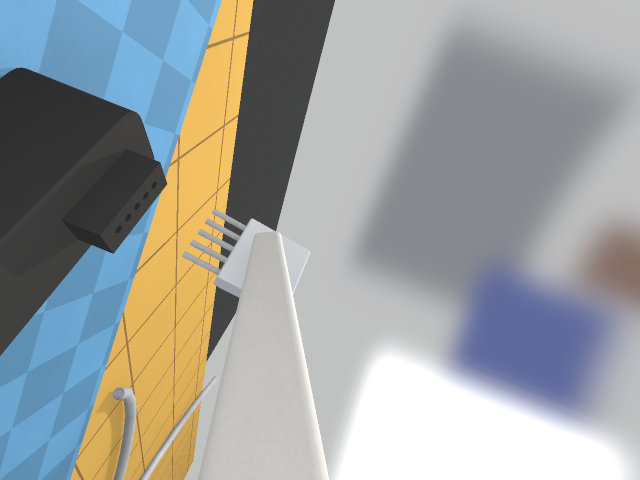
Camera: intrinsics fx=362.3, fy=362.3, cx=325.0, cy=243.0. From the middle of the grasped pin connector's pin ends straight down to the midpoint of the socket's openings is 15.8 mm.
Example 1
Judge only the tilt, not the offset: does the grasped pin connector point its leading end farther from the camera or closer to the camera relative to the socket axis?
closer
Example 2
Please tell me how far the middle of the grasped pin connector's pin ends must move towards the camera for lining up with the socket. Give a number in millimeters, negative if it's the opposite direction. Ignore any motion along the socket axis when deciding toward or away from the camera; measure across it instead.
0
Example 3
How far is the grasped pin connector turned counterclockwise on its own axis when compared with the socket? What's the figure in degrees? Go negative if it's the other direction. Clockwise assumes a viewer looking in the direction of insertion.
-7
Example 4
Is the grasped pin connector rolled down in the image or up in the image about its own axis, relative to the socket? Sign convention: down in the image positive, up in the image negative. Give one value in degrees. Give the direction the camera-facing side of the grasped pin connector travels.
-7
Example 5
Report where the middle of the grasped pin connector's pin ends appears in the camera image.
[199, 231]
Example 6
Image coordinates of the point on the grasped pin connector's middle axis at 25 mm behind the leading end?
[291, 280]
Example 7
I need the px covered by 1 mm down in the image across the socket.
4.3
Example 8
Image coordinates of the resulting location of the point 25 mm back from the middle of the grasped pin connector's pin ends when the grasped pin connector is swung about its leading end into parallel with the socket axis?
[297, 271]
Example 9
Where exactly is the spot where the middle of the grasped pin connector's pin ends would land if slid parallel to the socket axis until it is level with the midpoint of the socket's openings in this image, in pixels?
[137, 206]
